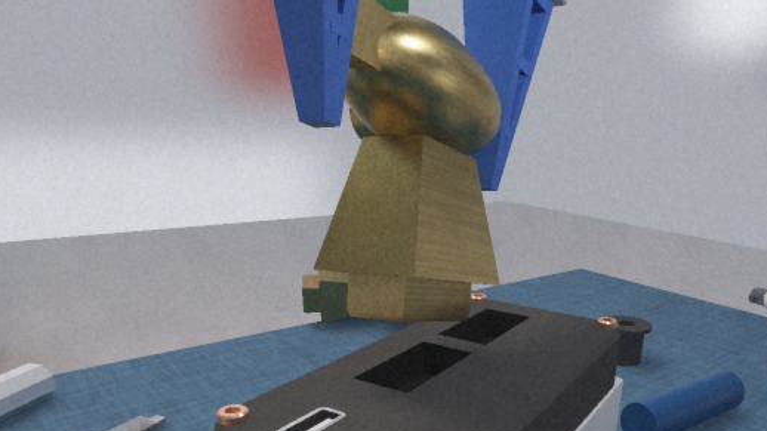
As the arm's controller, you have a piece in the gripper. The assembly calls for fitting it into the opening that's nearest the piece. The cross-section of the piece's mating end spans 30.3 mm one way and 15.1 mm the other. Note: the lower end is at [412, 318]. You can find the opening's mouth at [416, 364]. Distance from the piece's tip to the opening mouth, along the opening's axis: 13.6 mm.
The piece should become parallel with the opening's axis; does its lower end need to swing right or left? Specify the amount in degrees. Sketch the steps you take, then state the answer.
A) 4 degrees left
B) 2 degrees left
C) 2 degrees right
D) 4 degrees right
Lower end at [412, 318]
50 mm back along its center line: [425, 101]
If it were straight, that would be at [411, 91]
The difference has a component of 14.1 px right
At about 4.59 px/mm, that's 14.1 / 4.59 = 3.1 mm
Its tail end leans asin(3.1 / 50) = 4° that way, so its lower end points left
Final answer: D
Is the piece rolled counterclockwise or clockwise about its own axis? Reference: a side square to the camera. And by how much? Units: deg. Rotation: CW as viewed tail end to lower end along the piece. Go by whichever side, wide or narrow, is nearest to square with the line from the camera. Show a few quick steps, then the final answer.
Across its lower end, its midline runs from [387, 316] to [437, 321]
Square to the camera, that would run from [381, 316] to [441, 320]
So it's rolled about 33° clockwise
Final answer: 33 degrees clockwise
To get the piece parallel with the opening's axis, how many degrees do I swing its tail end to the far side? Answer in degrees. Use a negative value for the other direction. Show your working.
If it were straight, the piece would be seen about 72° from end-on
It's seen about 87° from end-on
Its tail end leans 87 - 72 = 15° to the far side, so its lower end points to the near side
Final answer: -15
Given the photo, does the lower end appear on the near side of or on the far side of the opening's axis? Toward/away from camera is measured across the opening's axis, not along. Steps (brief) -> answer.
Lower end at [412, 318], opening at [416, 364]
Gap along the axis ≈ 13.6 mm
Pushed straight in, it lands at [412, 370]
Its miss has a component of 6.2 px to the near side
Scale that way ≈ 1.52 px/mm
Offset = 6.2 / 1.52 = 4.1 mm
Final answer: near side
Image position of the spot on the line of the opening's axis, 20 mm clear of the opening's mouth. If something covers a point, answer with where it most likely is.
[416, 288]
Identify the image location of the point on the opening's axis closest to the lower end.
[416, 313]
